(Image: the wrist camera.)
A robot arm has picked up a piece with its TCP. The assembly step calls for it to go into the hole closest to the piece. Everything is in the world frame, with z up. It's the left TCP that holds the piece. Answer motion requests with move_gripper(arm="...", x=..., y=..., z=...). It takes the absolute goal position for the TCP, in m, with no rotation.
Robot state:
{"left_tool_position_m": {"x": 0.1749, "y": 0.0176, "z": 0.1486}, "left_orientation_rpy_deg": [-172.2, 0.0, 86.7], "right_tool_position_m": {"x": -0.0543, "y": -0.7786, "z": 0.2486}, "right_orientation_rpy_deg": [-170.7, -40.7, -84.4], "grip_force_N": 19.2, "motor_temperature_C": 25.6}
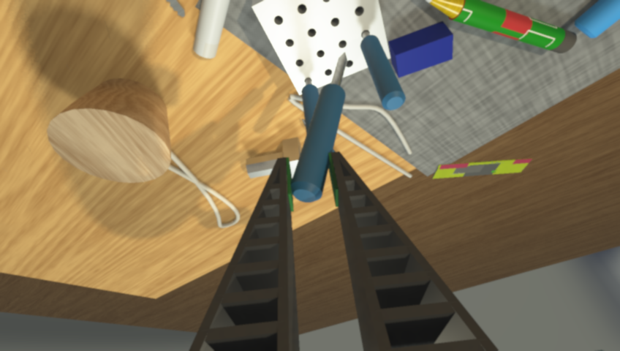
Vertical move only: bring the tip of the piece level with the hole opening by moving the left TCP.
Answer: move_gripper(arm="left", x=0.1749, y=0.0176, z=0.1108)
